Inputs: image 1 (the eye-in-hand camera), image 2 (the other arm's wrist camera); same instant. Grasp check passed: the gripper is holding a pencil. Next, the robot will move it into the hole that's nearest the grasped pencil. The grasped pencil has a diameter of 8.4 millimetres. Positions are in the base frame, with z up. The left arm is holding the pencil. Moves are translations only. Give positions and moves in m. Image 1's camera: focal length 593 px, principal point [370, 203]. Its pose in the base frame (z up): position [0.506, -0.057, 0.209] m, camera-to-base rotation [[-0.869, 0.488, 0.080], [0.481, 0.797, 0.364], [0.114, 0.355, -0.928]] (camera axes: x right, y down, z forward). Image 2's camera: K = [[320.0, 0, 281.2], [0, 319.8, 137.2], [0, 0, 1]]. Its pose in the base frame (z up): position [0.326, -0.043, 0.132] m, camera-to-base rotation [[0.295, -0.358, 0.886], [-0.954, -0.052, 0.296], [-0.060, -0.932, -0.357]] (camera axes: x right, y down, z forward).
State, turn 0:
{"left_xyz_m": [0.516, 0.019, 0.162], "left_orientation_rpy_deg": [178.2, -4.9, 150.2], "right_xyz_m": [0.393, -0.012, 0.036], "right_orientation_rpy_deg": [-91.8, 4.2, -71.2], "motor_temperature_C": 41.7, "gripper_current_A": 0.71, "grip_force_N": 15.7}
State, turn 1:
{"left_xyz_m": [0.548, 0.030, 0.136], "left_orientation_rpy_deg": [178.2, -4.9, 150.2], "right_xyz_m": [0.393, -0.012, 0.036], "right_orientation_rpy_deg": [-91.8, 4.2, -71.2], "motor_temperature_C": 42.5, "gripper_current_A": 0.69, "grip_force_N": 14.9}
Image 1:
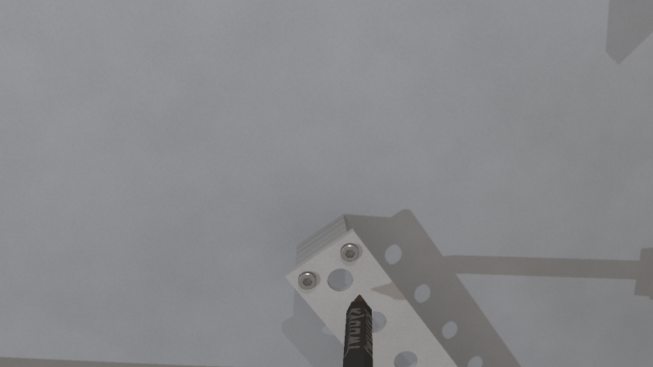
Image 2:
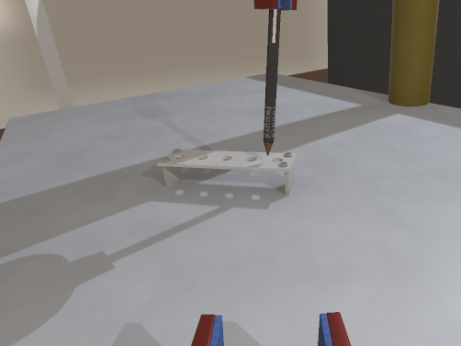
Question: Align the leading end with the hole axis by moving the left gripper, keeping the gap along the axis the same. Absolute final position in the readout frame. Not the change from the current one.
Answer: [0.552, 0.024, 0.136]
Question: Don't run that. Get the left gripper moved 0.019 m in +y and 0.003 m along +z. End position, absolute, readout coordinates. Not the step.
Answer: [0.548, 0.049, 0.139]
